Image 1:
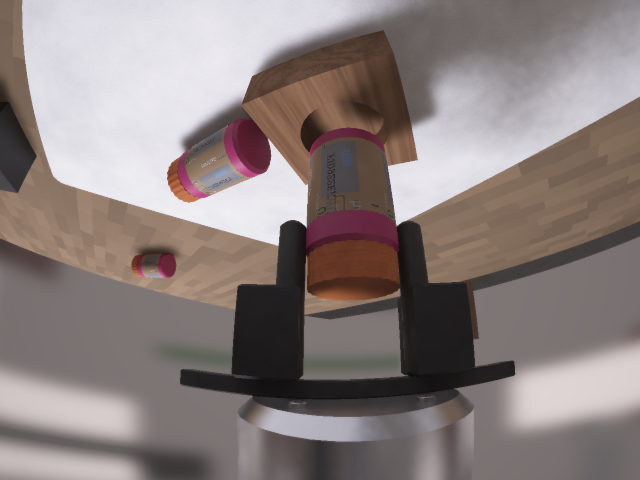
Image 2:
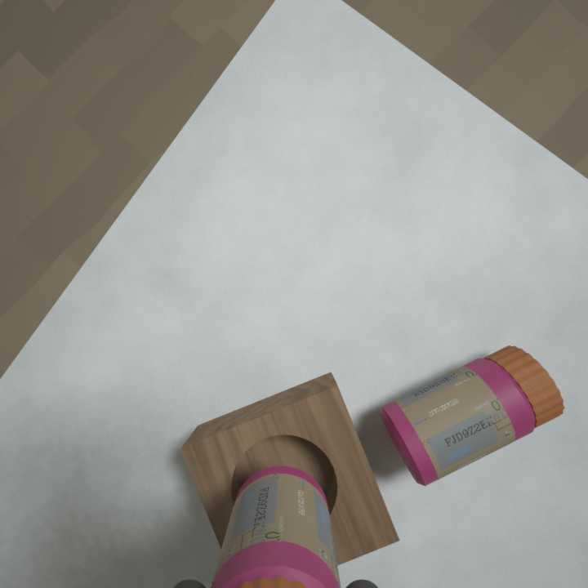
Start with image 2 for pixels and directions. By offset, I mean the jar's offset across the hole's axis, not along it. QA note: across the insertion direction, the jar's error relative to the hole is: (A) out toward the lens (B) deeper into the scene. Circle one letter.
B
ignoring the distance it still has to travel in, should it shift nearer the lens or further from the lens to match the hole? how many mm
nearer the lens, 1.3 mm
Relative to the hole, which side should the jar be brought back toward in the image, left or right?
Right
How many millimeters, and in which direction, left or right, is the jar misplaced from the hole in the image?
0.8 mm, left
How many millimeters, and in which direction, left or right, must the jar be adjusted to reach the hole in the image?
0.8 mm, right
